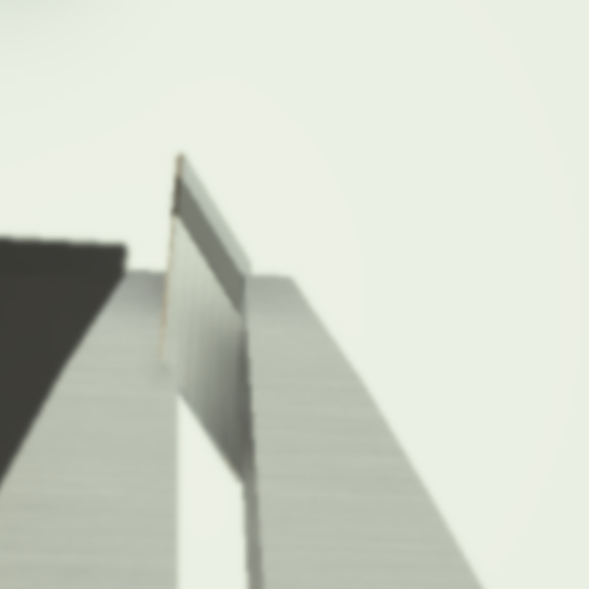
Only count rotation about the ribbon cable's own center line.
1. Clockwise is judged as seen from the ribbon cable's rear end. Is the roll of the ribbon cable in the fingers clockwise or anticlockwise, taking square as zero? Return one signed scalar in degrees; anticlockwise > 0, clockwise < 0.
32
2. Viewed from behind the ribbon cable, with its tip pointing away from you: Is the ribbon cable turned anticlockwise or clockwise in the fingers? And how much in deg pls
Anticlockwise, 32°
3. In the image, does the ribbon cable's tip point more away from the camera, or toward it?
Away
